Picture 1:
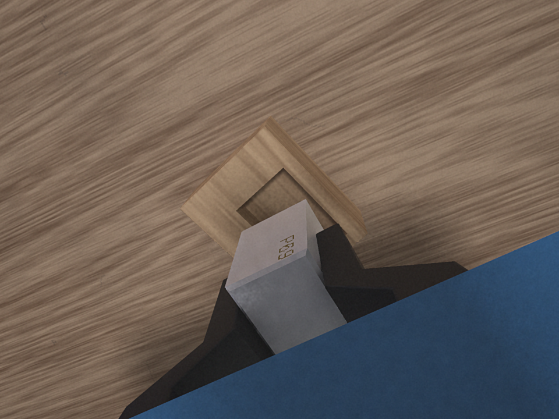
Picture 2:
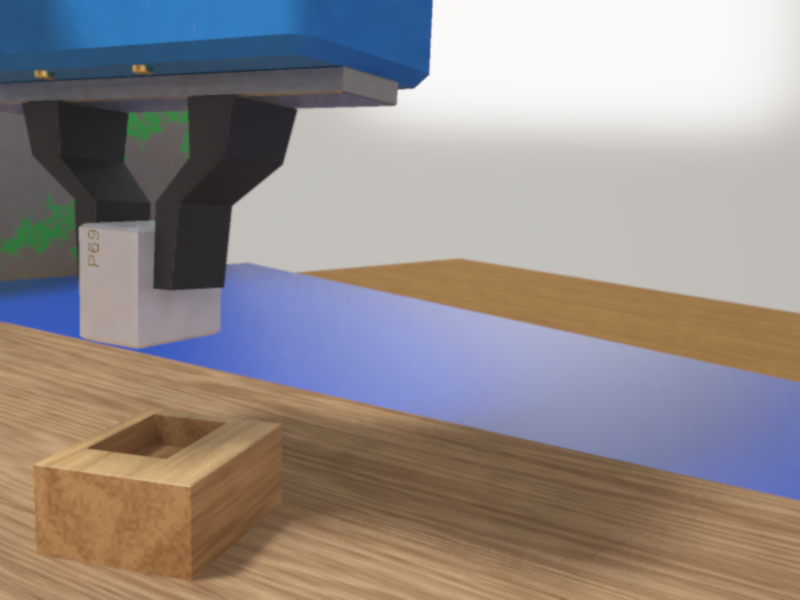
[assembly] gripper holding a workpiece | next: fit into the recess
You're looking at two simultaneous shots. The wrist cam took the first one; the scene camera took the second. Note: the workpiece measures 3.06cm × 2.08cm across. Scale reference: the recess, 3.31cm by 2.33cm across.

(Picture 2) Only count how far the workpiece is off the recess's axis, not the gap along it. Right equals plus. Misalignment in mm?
-1 mm
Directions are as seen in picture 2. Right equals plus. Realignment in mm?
1 mm
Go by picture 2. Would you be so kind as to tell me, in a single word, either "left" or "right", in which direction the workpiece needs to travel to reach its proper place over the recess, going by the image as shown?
right
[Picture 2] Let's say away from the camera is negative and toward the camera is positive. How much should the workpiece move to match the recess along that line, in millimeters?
+3 mm
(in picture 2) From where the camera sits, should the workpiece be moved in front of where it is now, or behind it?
in front
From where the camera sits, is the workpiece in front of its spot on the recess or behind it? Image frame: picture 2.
behind
